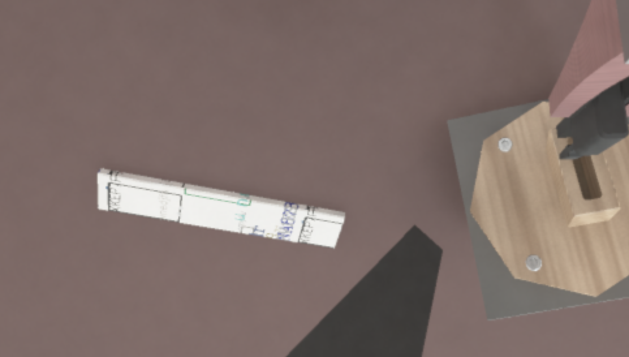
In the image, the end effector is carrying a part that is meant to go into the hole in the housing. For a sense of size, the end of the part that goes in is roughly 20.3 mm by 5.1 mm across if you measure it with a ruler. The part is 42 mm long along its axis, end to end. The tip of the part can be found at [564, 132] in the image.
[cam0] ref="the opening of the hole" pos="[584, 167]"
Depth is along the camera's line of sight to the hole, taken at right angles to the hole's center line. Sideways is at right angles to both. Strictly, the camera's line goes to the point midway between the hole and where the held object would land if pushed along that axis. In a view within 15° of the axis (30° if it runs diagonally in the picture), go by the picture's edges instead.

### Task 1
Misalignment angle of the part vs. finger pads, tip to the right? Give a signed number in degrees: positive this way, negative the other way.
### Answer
0.0
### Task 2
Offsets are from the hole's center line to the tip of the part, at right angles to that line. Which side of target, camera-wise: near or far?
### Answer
Far.
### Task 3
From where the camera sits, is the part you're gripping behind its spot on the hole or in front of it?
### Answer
Behind
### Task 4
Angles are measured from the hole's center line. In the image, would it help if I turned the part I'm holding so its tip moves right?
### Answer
Yes
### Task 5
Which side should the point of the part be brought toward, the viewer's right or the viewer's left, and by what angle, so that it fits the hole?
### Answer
The viewer's right, 10.8°
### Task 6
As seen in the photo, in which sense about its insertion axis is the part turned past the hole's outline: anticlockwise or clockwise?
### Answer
clockwise
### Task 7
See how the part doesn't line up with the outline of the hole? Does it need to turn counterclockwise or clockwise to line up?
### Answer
counterclockwise
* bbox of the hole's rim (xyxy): [565, 134, 603, 201]
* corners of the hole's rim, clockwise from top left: [565, 138], [584, 134], [603, 197], [583, 201]
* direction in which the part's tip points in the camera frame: [0.02, 0.30, 0.95]
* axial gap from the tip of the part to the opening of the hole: 4.0 mm
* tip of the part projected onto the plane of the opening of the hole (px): [562, 135]
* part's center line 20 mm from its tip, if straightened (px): [570, 111]
